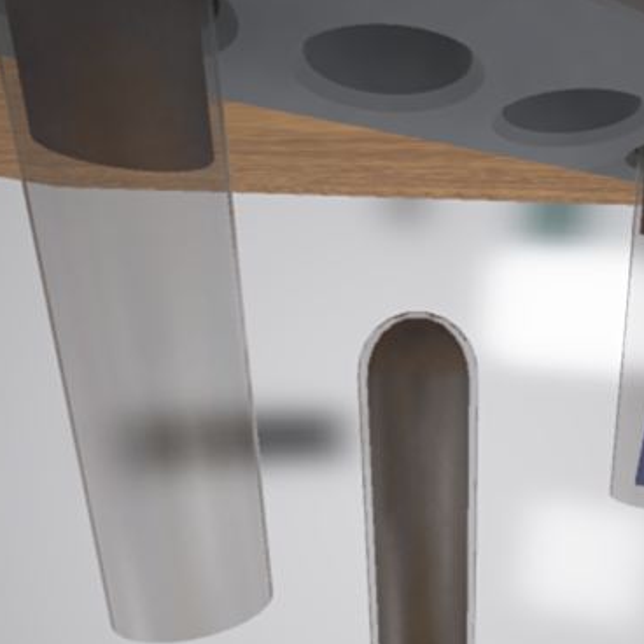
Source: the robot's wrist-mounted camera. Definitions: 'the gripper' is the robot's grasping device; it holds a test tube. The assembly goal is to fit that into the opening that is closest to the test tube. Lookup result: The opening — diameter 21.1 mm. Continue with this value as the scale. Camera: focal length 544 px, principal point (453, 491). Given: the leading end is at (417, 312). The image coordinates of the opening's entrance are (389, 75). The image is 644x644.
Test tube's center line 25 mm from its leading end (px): (420, 466)
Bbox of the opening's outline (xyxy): [304, 32, 472, 107]
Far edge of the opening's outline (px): (391, 107)
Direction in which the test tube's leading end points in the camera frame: [0.00, -0.96, -0.28]
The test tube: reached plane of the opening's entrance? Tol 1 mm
No
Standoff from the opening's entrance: 28.3 mm
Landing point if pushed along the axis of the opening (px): (413, 103)
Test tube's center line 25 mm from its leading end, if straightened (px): (420, 466)
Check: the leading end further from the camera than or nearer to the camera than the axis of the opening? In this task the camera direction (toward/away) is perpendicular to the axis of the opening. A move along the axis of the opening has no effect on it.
Further
